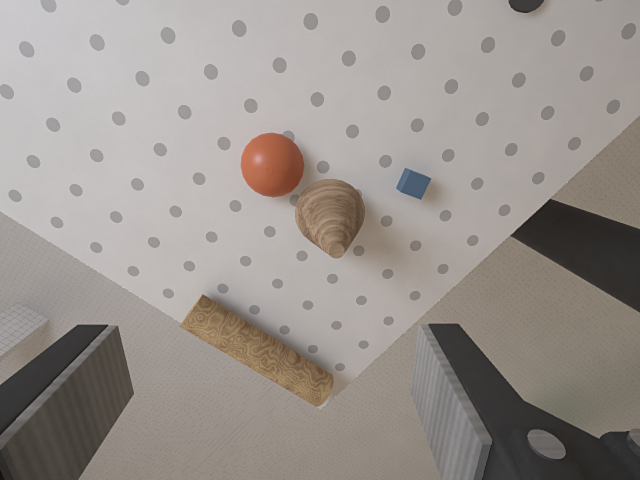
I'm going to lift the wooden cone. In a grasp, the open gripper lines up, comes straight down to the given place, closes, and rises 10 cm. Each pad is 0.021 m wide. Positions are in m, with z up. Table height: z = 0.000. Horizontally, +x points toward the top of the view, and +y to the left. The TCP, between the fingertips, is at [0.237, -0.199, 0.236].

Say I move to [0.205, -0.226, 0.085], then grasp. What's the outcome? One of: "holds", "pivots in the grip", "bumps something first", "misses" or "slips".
holds

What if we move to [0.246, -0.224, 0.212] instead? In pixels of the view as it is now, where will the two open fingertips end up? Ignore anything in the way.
[247, 282] and [476, 281]

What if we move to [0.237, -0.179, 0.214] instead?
[100, 312] and [331, 311]
